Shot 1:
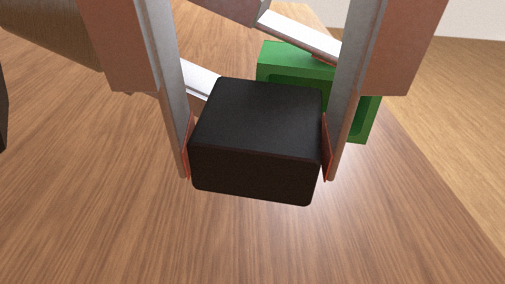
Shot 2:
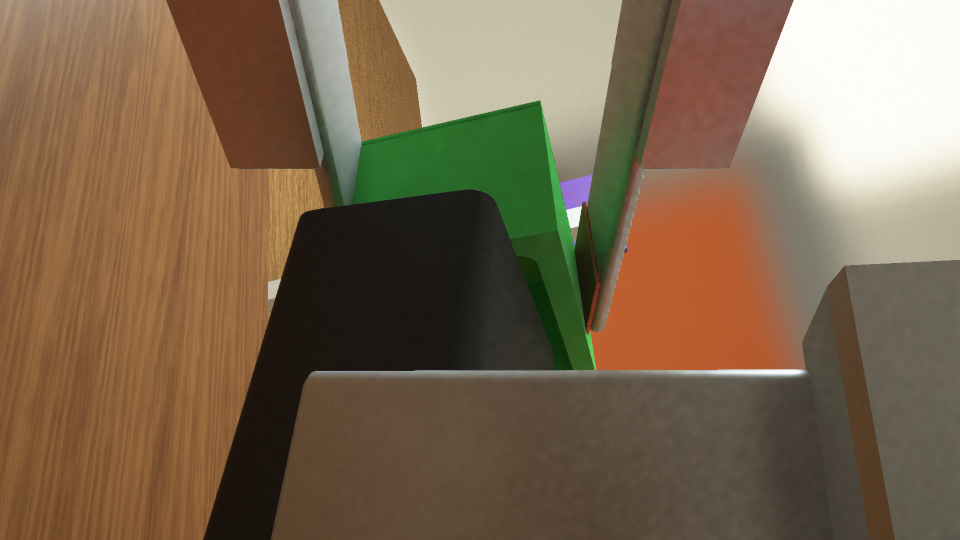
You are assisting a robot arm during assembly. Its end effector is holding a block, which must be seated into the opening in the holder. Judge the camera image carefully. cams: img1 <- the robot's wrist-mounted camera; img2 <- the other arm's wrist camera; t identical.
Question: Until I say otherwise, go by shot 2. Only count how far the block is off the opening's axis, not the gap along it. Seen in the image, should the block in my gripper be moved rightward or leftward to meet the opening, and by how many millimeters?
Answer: Rightward, 7.2 mm

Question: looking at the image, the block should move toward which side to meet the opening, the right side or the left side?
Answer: the right side

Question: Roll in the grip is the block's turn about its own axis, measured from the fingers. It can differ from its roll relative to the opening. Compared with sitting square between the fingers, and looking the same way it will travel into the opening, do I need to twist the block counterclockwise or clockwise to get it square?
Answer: counterclockwise

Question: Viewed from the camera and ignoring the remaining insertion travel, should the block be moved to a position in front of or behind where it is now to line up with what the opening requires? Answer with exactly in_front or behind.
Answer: behind

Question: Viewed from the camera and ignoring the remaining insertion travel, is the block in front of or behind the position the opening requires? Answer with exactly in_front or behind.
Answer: in_front

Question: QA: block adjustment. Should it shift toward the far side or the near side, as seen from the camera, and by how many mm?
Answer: Far side, 22.5 mm

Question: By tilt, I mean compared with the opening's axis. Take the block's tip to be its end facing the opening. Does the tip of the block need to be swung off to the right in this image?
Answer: No.

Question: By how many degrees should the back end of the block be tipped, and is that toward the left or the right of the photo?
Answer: 6°, toward the right.

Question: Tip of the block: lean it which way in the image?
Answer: Left
